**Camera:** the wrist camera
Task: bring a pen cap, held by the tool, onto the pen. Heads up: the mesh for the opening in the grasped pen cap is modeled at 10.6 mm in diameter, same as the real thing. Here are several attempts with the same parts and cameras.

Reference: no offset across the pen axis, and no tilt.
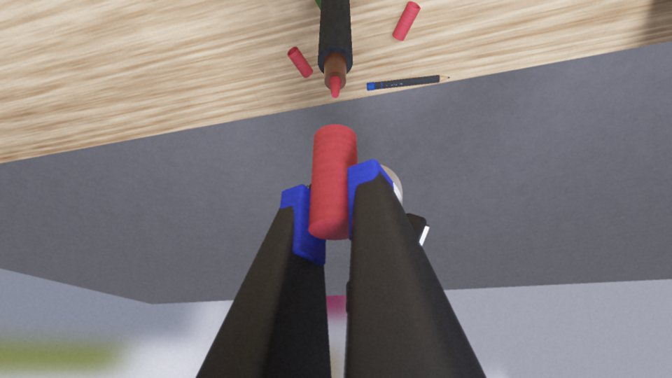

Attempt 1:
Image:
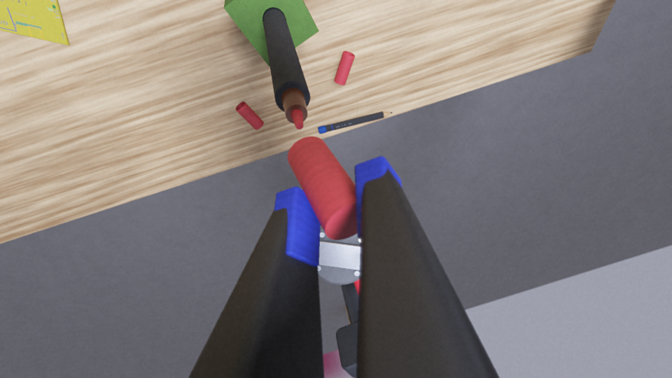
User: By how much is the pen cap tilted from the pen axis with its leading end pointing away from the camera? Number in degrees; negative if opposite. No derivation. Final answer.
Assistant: 2
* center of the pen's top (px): [299, 126]
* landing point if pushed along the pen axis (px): [301, 131]

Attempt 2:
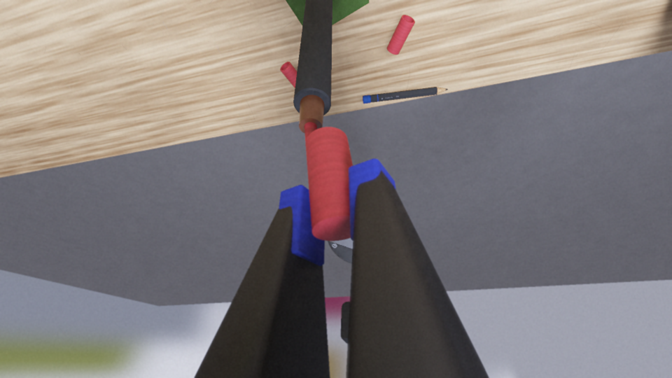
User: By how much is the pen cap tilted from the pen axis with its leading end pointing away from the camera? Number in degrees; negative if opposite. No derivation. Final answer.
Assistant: 3
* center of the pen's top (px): [309, 143]
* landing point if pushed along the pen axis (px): [326, 136]

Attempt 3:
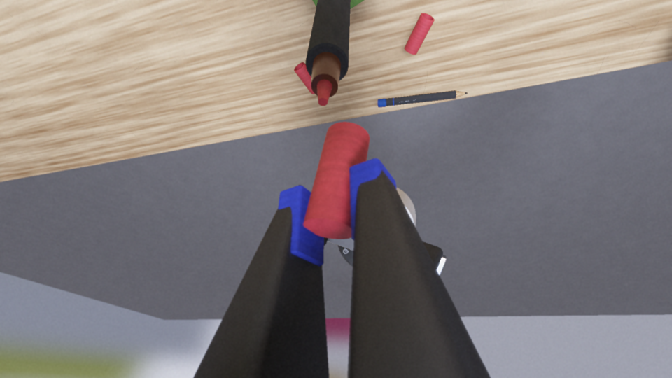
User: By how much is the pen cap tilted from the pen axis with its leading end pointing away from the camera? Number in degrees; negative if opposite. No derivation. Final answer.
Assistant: -7
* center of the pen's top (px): [322, 102]
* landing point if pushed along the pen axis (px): [348, 132]

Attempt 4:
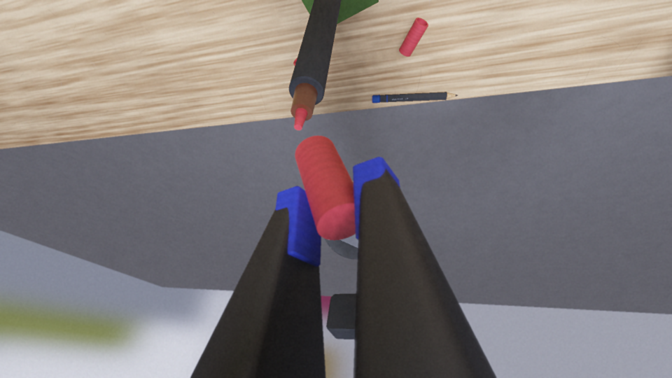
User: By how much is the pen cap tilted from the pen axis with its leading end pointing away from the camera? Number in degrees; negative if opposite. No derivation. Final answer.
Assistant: 19
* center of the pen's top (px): [298, 127]
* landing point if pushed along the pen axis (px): [319, 127]

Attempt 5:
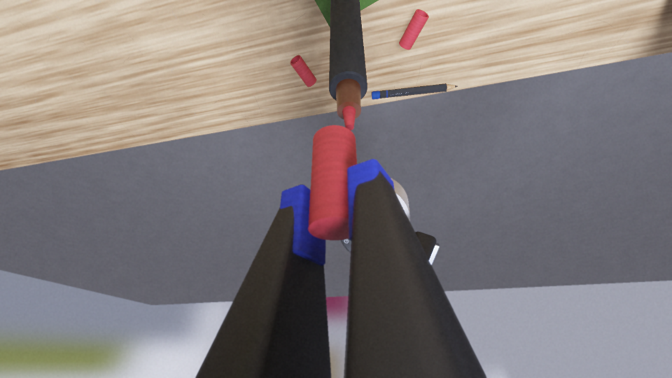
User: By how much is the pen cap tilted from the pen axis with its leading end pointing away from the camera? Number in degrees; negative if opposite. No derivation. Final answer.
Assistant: 2
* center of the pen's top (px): [349, 127]
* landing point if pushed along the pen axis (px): [334, 130]

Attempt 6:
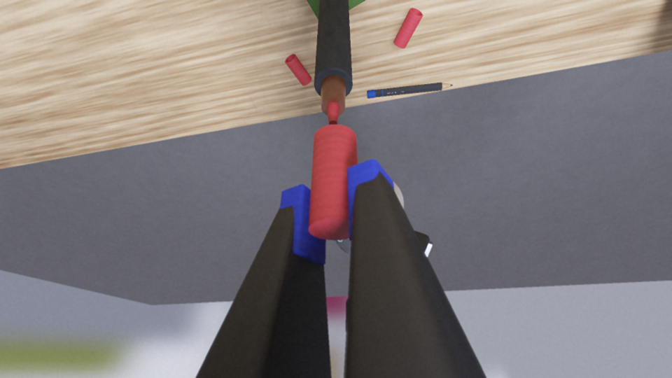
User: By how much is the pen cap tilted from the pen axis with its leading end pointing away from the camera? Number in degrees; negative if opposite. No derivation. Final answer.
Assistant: 0
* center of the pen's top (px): [333, 123]
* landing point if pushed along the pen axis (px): [335, 126]

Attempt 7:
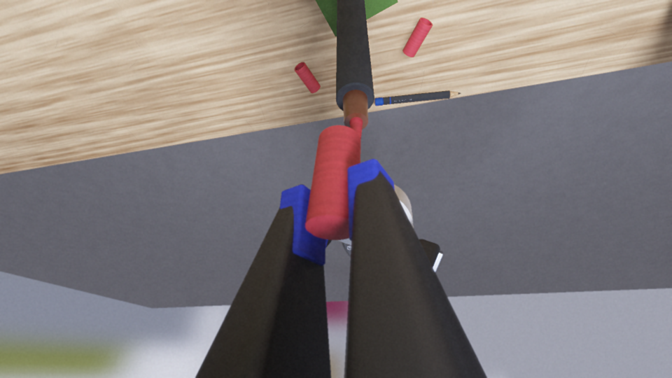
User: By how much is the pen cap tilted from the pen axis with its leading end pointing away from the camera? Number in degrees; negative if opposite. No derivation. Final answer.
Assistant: 2
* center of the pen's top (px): [356, 138]
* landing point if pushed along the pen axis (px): [339, 136]
